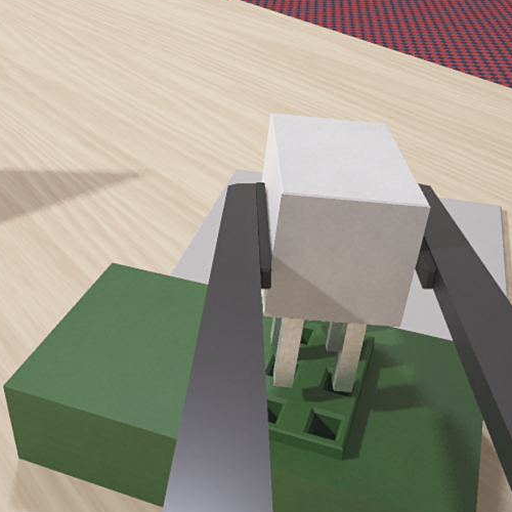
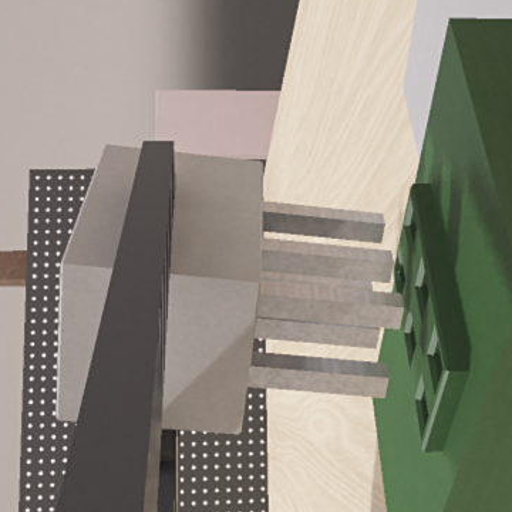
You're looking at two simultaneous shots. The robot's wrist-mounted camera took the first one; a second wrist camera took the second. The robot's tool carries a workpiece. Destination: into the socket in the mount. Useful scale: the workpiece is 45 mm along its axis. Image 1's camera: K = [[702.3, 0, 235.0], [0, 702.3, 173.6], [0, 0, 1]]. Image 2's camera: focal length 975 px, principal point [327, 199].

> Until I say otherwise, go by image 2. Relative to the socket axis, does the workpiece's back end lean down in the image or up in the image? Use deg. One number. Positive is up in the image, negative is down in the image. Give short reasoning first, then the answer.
Tip at [383, 300]
30 mm back along its center line: [186, 281]
If it were straight, that would be at [185, 304]
The difference has a component of 22.5 px up in the image
At about 6.72 px/mm, that's 22.5 / 6.72 = 3.3 mm
Its back end leans asin(3.3 / 30) = 6° that way, so its tip points down in the image
Answer: 6
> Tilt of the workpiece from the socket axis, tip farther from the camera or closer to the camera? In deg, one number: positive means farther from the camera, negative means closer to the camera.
1
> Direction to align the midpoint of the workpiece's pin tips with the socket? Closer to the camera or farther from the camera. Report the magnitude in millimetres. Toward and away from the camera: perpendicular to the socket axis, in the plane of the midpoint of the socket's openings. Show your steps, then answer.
Image 2: tip at [383, 300], socket at [415, 314]
Image 1: tip at [306, 343], socket at [310, 374]
Let g be the gap along the axis, d the offset away from image 2's camera, and s the offset downward in image 2
s ≈ -2.2 mm
In image 2 it looks 4.8 mm out along the axis: 0.98 g + 0.2 d = 4.8
In image 1 it looks -1.4 mm across the axis (right is positive): -0.67 d - 0.74 s = -1.4
Solving: g = 4.0 mm, d = 4.5 mm
Answer: 4.5 mm closer
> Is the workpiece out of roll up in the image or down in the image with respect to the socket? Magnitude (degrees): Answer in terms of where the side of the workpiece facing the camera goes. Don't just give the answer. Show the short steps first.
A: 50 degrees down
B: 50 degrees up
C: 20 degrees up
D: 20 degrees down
Across its tip, its midline runs from [375, 342] to [392, 256]
Matched to the socket, that would run from [374, 329] to [394, 268]
So it's rolled about 20° up in the image
Answer: C
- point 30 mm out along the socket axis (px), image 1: [318, 259]
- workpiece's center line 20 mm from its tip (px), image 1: [320, 266]
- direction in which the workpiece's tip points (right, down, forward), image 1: [-0.10, 0.90, 0.43]
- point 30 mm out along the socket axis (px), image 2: [212, 318]
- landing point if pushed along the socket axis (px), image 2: [409, 299]
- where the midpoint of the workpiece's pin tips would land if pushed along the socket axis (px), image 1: [305, 357]
